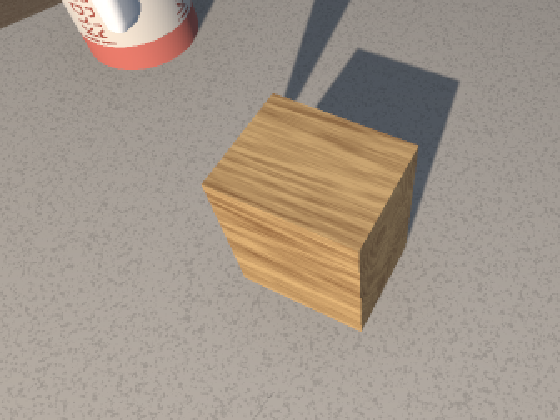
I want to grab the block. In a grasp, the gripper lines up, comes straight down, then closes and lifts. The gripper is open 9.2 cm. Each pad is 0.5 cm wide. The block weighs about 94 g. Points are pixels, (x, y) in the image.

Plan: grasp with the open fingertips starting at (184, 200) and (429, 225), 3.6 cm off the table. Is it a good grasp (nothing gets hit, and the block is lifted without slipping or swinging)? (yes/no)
yes
